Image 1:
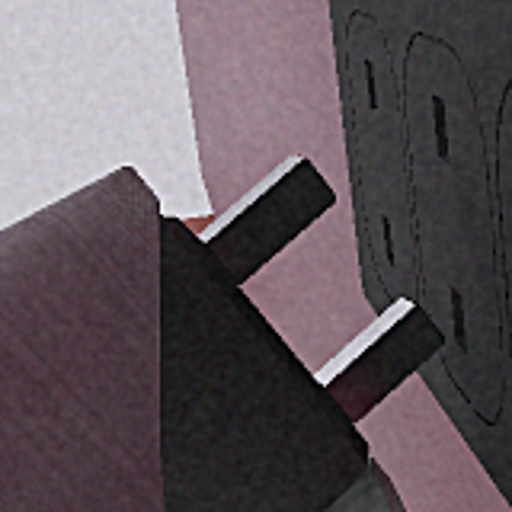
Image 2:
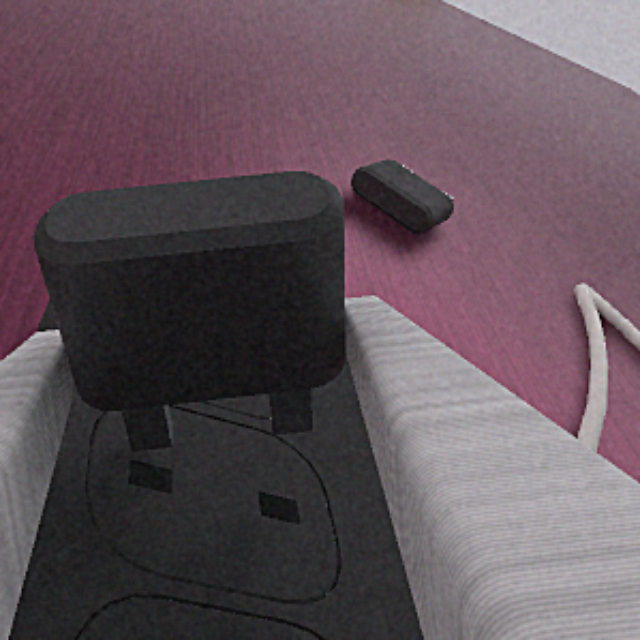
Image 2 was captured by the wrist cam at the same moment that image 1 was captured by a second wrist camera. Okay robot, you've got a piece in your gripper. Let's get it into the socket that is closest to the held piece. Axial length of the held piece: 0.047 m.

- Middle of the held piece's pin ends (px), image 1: (373, 248)
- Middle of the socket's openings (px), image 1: (449, 226)
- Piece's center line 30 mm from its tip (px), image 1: (174, 424)
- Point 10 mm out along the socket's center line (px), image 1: (361, 241)
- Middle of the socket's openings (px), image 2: (216, 492)
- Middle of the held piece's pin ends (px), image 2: (222, 432)
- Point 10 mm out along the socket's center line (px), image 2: (242, 445)
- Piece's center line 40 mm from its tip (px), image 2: (194, 245)
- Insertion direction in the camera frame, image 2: [-0.42, 0.86, 0.30]
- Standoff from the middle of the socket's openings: 8.0 mm
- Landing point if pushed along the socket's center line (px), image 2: (202, 469)
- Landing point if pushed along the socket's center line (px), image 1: (442, 236)

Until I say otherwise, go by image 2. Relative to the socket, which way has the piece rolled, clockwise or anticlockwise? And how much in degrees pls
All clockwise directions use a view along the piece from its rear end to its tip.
0°

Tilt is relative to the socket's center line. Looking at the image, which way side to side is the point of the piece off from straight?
Right

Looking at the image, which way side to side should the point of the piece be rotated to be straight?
Left

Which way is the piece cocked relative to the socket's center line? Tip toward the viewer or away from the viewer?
Away

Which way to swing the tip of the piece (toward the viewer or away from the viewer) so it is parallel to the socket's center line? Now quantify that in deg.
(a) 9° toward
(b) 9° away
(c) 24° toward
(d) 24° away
c

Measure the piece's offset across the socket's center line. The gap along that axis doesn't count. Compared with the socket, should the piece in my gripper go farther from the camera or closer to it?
It should go closer to the camera.

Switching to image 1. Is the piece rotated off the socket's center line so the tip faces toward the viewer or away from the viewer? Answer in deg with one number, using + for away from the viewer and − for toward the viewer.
3

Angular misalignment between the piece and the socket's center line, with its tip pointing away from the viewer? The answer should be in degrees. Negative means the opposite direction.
3
